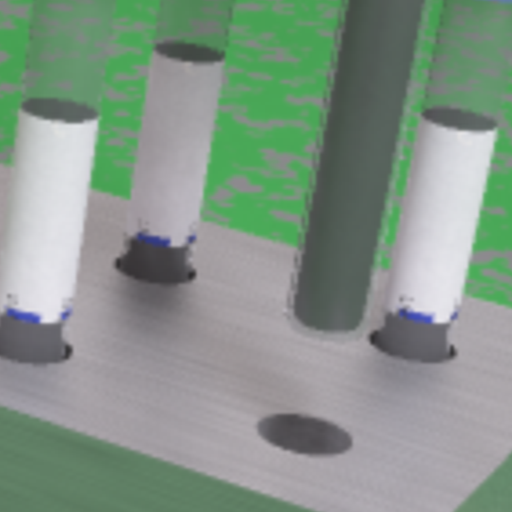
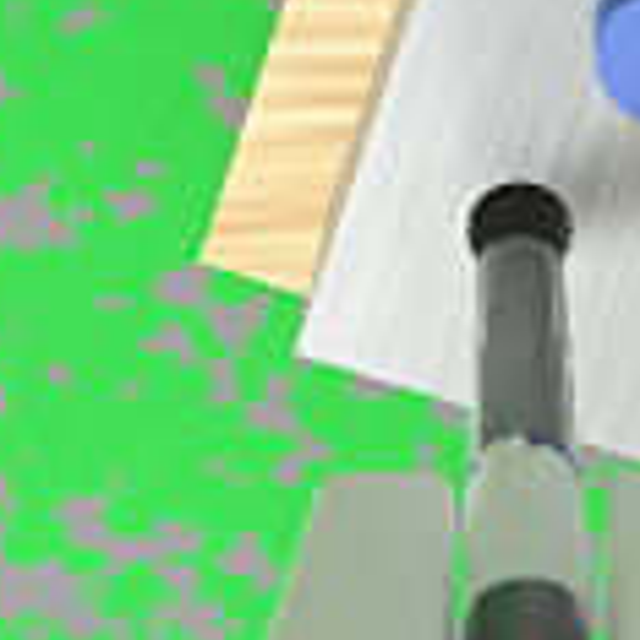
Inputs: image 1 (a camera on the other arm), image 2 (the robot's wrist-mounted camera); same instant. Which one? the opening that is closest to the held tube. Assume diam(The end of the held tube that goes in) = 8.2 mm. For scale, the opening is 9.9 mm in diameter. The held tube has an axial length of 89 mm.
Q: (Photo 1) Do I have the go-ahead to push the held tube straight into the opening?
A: Yes. It's lined up and straight, so push it straight in.
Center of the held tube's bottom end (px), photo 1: (324, 328)
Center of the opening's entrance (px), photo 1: (304, 434)
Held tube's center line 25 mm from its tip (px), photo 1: (369, 87)
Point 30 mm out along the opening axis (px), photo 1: (357, 155)
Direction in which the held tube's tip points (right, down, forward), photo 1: [-0.09, 0.91, 0.40]
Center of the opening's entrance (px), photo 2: (519, 231)
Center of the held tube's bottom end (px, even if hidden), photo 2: (519, 275)
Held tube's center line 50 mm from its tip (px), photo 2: (525, 523)
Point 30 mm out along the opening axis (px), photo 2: (519, 353)
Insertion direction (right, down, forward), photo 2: [0.00, -0.23, 0.97]
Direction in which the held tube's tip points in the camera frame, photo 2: [-0.01, -0.23, 0.97]
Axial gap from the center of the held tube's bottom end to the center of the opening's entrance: 1.18 cm
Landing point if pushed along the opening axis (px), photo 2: (519, 231)
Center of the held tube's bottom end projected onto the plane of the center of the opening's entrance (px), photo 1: (304, 434)
